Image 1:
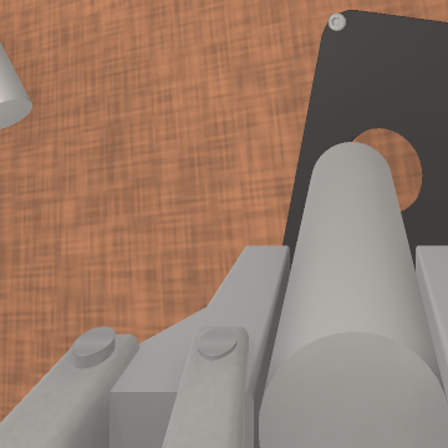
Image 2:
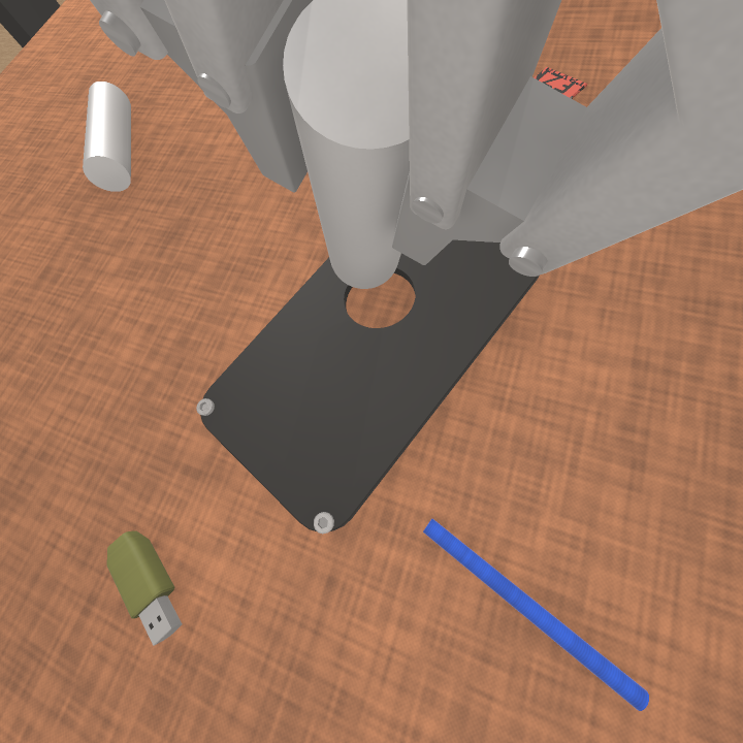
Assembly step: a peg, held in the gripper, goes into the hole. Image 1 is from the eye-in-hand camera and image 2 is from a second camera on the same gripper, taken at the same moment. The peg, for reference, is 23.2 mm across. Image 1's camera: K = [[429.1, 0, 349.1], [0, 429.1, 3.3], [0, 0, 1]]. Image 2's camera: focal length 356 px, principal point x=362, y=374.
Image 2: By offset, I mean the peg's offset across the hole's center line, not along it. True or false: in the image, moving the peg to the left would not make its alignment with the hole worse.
False

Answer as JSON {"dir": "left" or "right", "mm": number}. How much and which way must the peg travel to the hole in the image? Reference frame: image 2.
{"dir": "right", "mm": 1.5}

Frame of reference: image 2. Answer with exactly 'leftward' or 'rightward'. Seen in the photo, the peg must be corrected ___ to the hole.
rightward

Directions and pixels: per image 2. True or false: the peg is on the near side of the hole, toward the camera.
False

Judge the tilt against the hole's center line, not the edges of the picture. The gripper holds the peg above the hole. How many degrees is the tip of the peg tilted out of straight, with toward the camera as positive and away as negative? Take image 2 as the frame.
-20°

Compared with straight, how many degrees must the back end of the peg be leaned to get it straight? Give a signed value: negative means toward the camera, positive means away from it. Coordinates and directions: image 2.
+20°

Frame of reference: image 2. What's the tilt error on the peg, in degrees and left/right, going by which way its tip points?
6° left
